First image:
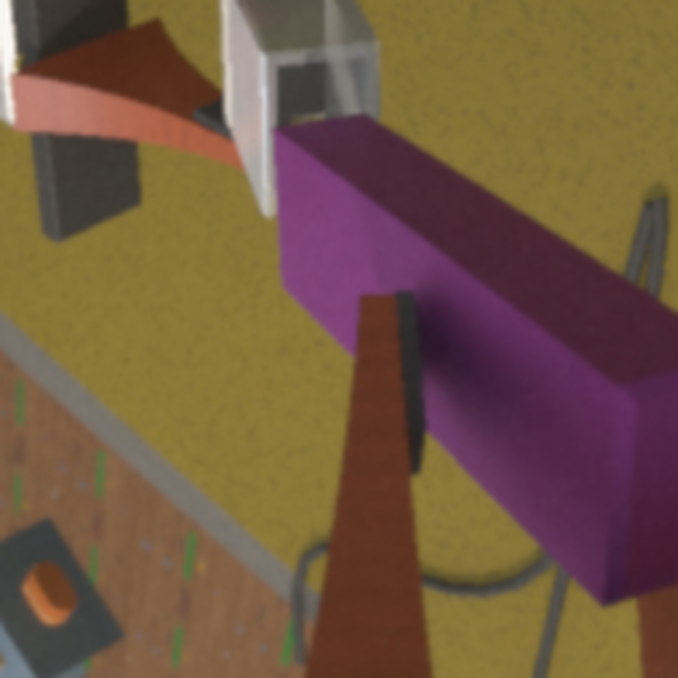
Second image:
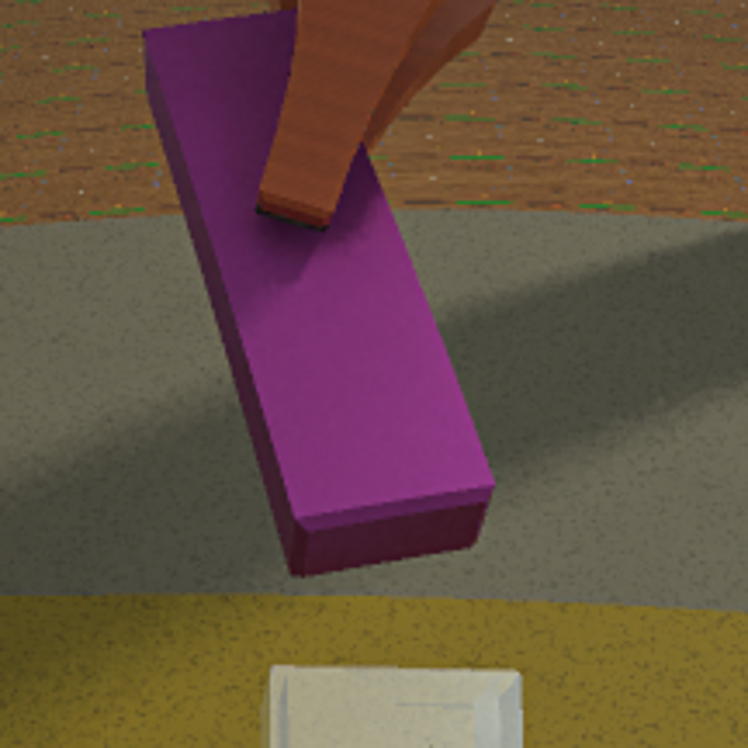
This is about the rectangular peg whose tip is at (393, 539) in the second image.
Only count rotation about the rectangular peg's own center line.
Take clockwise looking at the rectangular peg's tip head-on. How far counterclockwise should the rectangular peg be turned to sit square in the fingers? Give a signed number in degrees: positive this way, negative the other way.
2
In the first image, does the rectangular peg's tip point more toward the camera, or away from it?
Away
